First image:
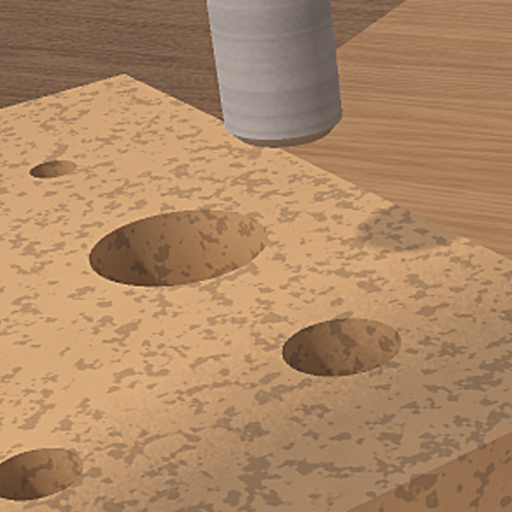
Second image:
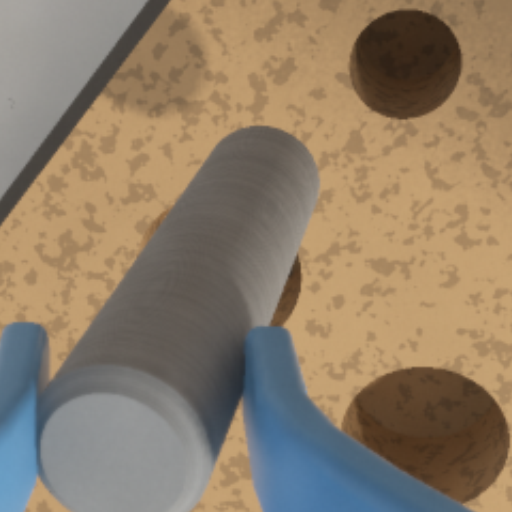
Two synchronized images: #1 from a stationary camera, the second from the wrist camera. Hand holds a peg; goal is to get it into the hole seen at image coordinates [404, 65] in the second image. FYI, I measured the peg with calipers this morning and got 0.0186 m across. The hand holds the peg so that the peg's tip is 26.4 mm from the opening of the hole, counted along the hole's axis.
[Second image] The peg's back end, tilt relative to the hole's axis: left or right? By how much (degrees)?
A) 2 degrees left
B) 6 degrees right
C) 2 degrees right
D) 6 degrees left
A
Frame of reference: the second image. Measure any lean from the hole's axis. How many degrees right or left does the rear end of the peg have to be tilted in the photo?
2° right.
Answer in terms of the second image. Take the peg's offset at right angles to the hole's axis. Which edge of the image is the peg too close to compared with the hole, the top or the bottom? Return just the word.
bottom
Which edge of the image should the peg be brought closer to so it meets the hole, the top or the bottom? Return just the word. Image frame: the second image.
top
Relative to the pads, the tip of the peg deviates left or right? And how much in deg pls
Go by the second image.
Right, 14 degrees
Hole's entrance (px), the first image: (341, 346)
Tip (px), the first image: (285, 132)
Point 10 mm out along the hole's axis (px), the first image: (334, 288)
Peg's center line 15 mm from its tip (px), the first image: (273, 36)
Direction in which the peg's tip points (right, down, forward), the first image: [0.05, 0.83, 0.55]
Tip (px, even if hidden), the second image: (262, 179)
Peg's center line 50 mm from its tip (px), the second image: (198, 299)
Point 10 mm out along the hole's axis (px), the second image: (403, 78)
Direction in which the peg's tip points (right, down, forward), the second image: [0.26, -0.41, 0.87]
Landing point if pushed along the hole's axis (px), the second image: (281, 134)
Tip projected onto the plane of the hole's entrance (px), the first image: (305, 282)
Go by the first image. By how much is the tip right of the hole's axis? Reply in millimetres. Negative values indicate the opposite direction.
-4.5
